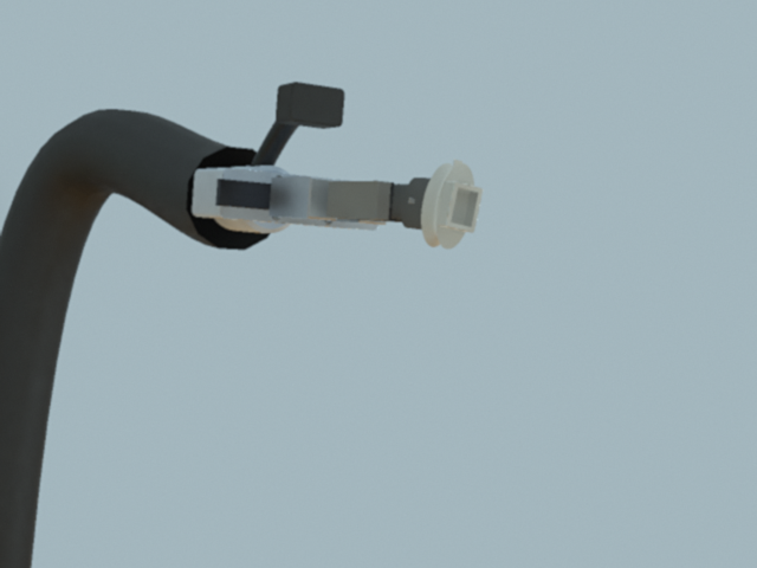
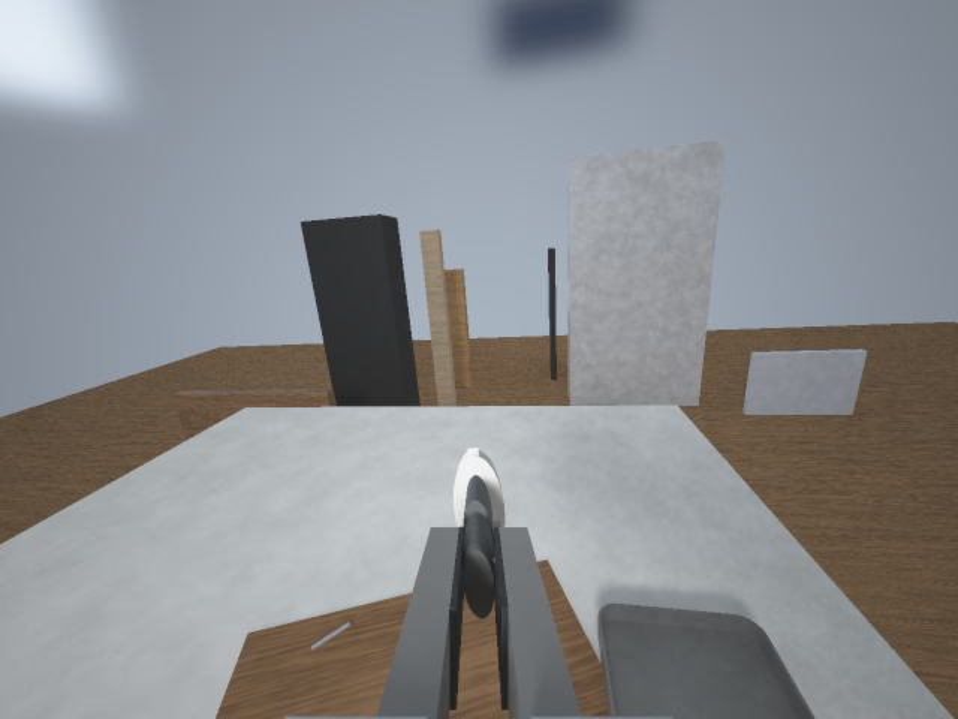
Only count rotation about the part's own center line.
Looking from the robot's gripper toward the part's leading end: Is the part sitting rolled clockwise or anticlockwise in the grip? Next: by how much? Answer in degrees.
7° anticlockwise
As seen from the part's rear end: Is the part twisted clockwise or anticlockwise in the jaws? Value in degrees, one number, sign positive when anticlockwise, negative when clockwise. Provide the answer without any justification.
+7
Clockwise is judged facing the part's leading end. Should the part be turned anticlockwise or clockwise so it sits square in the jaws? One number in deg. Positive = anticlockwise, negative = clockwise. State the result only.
+7
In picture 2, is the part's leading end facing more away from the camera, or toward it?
Away
